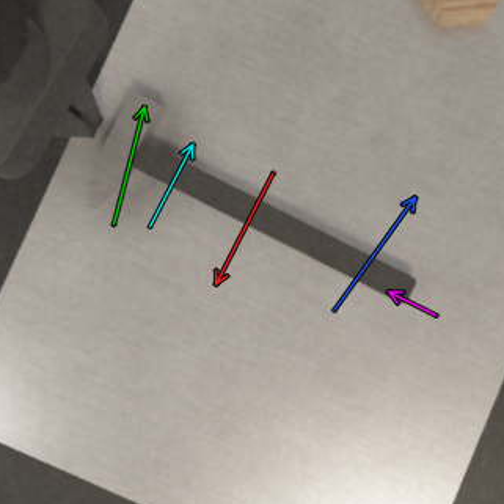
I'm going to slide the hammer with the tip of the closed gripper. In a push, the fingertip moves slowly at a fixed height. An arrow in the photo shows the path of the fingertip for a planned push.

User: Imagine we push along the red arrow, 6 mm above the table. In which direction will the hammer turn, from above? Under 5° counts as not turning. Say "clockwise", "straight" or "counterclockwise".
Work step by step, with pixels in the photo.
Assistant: The push goes from (273, 172) to (216, 284).
In the photo, it goes mostly down.
The center of mass is at (148, 155).
The push's line passes right of the center of mass.
Pushing down, right of the center of mass, turns it clockwise.
Answer: clockwise
